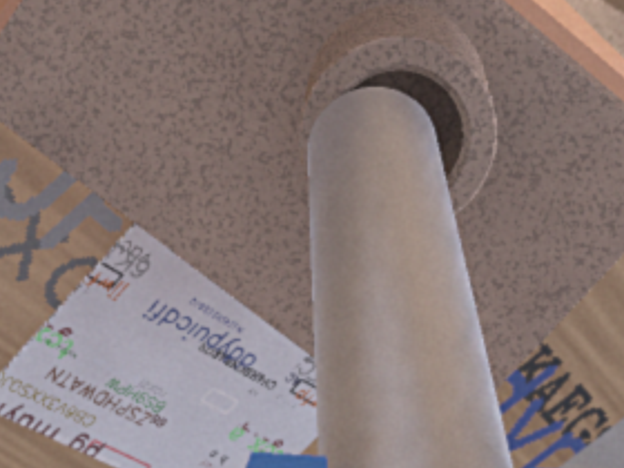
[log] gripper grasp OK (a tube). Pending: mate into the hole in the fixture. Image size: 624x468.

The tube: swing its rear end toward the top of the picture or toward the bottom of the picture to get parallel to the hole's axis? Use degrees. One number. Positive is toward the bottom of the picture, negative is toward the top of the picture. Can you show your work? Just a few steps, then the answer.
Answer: Tip at x=371, y=150
50 mm back along its center line: x=392, y=304
If it were straight, that would be at x=369, y=258
The difference has a component of 46.4 px toward the bottom of the picture
At about 8.24 px/mm, that's 46.4 / 8.24 = 5.6 mm
Its rear end leans asin(5.6 / 50) = 6° that way, so its tip points toward the top of the picture
Answer: -6
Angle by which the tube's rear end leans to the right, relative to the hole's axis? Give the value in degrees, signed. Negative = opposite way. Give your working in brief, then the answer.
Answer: Tip at x=371, y=150
50 mm back along its center line: x=392, y=304
If it were straight, that would be at x=369, y=258
The difference has a component of 25.3 px to the right
At about 8.62 px/mm, that's 25.3 / 8.62 = 2.9 mm
Its rear end leans asin(2.9 / 50) = 3° that way, so its tip points to the left
Answer: 3
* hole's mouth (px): x=397, y=139
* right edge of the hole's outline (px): x=463, y=140
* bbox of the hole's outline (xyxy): [331, 72, 463, 203]
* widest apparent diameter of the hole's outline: 134 px
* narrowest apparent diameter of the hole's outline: 129 px
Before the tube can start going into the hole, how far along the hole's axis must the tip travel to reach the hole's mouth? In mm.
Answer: Unclear from nearly end-on: roughly 0 to 19 mm. A side view would settle it.
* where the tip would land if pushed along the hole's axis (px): x=372, y=139
